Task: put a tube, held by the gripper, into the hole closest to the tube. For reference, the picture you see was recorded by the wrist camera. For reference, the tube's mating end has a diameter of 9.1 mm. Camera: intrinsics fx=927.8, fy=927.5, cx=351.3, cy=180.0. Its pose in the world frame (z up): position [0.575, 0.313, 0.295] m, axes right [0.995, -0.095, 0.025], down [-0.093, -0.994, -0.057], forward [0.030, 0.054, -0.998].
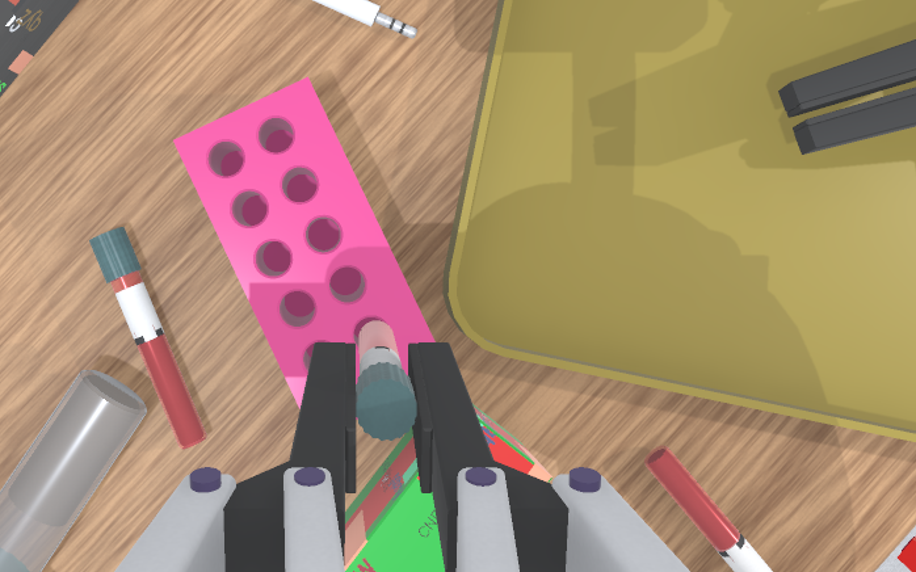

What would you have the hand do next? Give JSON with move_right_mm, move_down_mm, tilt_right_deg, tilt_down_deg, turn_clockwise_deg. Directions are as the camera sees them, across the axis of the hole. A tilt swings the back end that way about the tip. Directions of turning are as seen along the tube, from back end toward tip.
{"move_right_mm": -0.3, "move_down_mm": 1.8, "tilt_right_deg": 1, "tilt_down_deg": -4, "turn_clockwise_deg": 0}
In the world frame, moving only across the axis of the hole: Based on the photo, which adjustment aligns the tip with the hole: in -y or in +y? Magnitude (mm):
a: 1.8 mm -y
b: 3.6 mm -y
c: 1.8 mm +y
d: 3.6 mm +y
a
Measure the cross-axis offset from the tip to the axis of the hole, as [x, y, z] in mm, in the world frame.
[-0.5, -1.8, 0.0]
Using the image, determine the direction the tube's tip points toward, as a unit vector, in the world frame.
[0.03, 0.07, -1.00]
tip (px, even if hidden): (376, 337)
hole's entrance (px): (371, 335)
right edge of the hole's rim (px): (388, 335)
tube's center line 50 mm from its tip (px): (382, 383)
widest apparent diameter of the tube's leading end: 32 px
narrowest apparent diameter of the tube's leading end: 31 px
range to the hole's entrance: 26.3 cm
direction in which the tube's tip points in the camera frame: [0.00, -0.02, 1.00]
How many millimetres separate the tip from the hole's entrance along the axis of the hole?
Unclear from nearly end-on: about 16 to 43 mm. A look from the side would settle it.
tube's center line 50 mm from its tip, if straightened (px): (388, 365)
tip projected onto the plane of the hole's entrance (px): (372, 328)
